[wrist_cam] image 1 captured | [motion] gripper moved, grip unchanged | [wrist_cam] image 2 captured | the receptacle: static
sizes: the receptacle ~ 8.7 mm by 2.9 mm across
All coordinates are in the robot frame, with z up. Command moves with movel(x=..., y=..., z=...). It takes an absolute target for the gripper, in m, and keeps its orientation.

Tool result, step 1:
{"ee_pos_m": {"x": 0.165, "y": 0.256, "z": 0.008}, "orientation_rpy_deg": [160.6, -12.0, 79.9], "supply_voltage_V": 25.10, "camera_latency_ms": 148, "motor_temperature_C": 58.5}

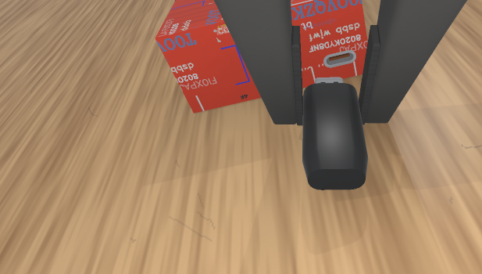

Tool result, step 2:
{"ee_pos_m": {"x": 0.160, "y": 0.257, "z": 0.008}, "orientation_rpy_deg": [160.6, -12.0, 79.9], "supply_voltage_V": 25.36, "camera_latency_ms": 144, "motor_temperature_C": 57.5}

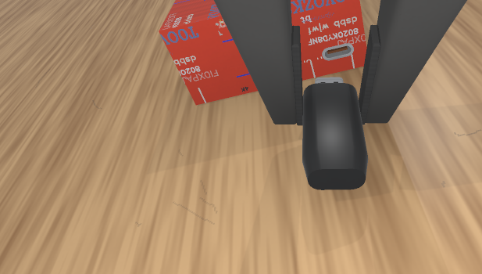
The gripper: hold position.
movel(x=0.160, y=0.257, z=0.008)

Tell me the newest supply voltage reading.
25.36 V

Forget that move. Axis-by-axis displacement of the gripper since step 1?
{"x": -0.005, "y": 0.001, "z": 0.000}
